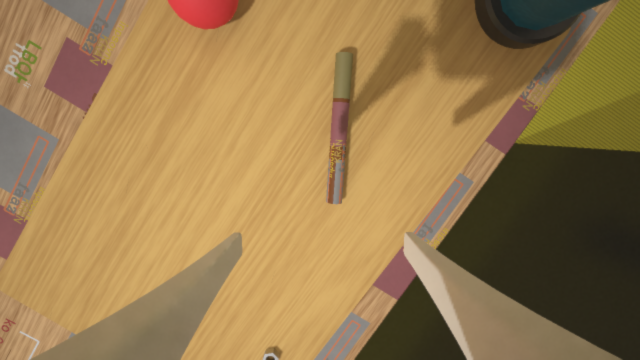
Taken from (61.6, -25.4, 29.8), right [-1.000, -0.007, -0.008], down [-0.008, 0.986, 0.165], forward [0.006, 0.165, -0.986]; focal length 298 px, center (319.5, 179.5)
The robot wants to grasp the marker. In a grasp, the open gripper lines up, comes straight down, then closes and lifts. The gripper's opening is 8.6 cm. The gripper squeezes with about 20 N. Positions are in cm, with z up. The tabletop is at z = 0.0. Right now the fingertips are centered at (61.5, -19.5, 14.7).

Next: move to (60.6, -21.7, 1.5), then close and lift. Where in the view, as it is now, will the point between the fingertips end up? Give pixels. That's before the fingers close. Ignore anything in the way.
(332, 169)

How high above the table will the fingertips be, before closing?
1.5 cm

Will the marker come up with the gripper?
No

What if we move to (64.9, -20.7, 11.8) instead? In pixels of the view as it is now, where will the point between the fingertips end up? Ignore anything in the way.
(268, 206)

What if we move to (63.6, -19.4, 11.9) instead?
(288, 228)
